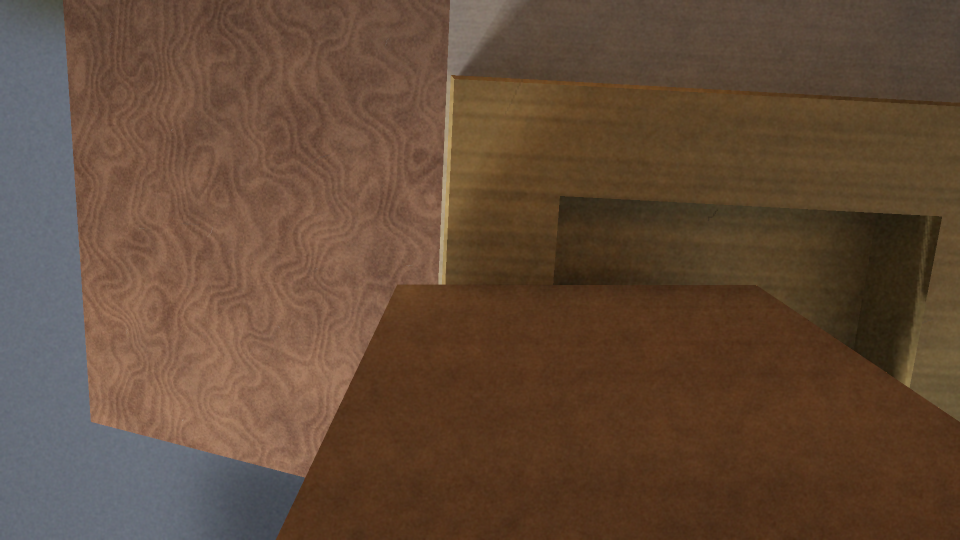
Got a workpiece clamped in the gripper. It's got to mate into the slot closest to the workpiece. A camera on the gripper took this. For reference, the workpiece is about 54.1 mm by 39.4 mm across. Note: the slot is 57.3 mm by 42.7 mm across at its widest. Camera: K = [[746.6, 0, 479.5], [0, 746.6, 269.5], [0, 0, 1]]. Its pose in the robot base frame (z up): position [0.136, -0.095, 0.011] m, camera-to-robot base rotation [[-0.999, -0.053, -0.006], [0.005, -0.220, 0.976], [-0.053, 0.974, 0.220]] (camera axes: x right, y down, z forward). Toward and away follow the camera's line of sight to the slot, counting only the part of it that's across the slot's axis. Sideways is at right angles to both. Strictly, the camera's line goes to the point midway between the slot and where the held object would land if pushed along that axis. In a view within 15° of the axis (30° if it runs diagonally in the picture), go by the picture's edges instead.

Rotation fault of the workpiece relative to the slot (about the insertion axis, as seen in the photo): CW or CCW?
CCW

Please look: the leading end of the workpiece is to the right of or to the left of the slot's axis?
left

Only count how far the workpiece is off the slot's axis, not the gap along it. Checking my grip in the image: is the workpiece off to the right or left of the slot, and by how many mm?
Left, 26 mm

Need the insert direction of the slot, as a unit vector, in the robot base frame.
[0.00, 1.00, 0.00]

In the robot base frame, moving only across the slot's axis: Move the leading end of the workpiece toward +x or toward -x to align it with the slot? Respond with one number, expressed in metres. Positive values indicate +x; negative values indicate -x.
-0.024

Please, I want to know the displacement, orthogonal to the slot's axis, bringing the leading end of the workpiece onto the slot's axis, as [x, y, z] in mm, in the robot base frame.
[-24.3, 0.0, -11.4]

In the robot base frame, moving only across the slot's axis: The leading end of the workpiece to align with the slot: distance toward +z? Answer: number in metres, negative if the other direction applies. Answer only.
-0.011
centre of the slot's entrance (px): (733, 342)
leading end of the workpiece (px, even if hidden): (572, 405)
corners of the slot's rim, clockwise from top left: (559, 195), (942, 216), (892, 476), (539, 458)
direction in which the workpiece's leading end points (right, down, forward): [0.01, -0.22, 0.98]
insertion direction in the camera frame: [0.01, -0.22, 0.98]
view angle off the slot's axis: 26°
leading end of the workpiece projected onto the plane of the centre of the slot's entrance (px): (571, 402)
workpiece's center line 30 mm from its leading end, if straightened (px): (601, 506)
